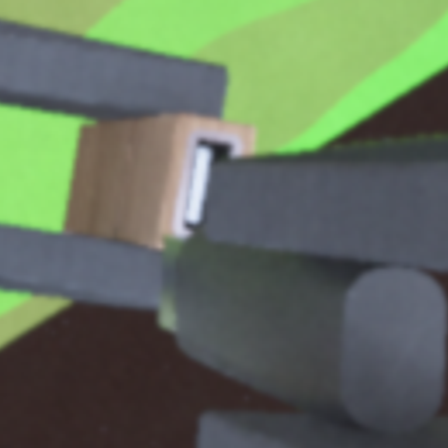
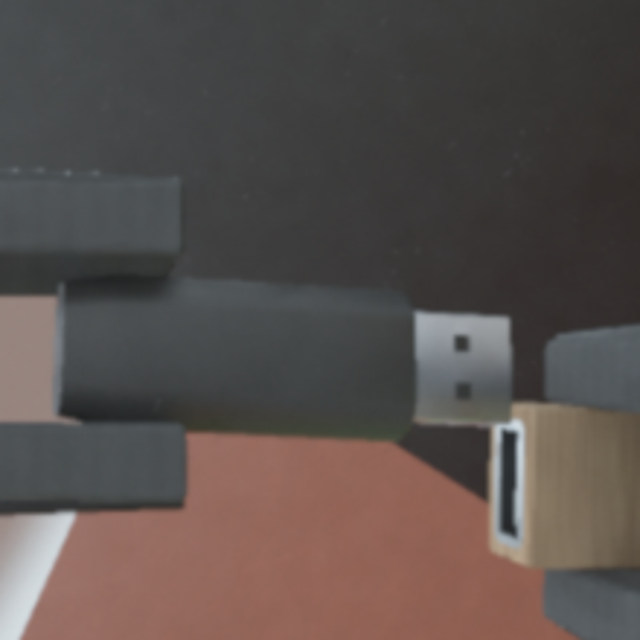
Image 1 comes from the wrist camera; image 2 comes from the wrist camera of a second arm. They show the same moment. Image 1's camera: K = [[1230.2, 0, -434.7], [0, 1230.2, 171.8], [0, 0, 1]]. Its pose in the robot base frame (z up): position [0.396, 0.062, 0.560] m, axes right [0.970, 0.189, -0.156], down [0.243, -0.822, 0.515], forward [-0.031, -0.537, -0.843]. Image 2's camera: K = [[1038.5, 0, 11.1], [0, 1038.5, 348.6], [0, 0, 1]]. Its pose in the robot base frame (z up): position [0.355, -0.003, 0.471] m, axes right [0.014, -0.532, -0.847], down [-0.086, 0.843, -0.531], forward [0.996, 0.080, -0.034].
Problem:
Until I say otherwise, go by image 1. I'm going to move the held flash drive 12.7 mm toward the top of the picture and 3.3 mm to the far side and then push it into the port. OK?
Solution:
No. Tilt the held flash drive's tail end 2° toward the top of the picture and 4° to the far side, pivoting on its tip. Turn it 8° clockwise, as seen from its tail end. Then make that move, and slide it straight in.
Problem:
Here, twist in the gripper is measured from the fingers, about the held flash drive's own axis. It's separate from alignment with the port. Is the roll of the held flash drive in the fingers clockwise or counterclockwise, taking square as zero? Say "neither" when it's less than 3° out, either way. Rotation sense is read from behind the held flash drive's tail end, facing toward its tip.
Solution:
neither
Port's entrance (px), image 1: (207, 186)
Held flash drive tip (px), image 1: (178, 280)
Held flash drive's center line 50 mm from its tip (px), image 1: (390, 349)
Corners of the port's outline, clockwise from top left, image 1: (197, 137), (234, 143), (218, 235), (181, 229)
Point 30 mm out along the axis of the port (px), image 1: (343, 191)
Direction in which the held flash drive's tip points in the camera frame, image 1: [0.11, -0.04, 0.99]
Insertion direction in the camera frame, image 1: [0.03, -0.01, 1.00]
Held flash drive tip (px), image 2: (501, 372)
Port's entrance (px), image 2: (509, 482)
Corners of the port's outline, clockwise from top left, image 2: (500, 427), (520, 430), (518, 540), (498, 532)
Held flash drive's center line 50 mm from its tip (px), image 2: (62, 348)
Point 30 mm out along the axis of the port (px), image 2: (249, 479)
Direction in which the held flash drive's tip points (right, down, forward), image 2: [1.00, 0.05, 0.06]
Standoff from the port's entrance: 2.3 mm
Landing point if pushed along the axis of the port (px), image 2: (521, 372)
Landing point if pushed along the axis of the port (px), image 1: (170, 278)
